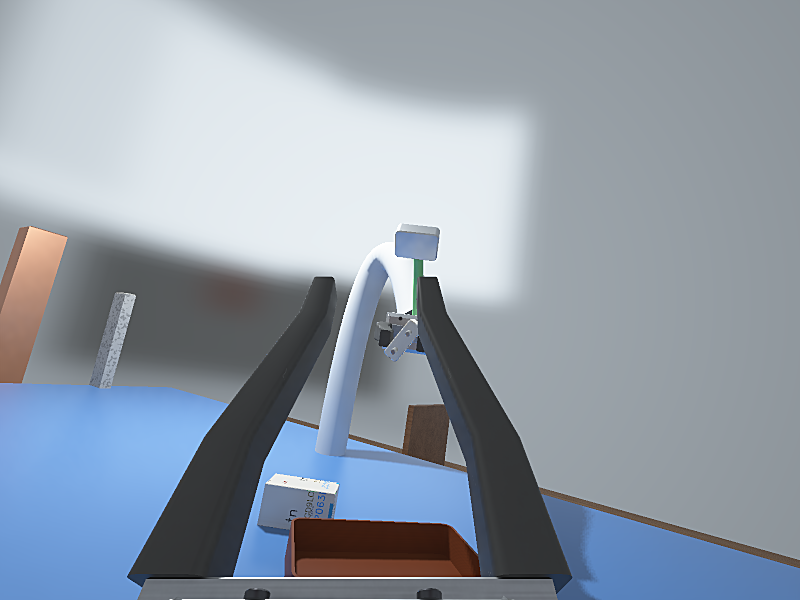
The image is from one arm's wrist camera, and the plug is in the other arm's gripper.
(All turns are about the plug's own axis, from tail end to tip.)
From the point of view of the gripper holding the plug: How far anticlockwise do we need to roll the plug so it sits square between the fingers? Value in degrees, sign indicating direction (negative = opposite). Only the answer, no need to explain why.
-32

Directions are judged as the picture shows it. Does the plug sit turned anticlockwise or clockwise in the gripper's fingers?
clockwise

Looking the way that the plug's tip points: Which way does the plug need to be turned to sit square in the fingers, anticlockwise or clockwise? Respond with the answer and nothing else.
clockwise
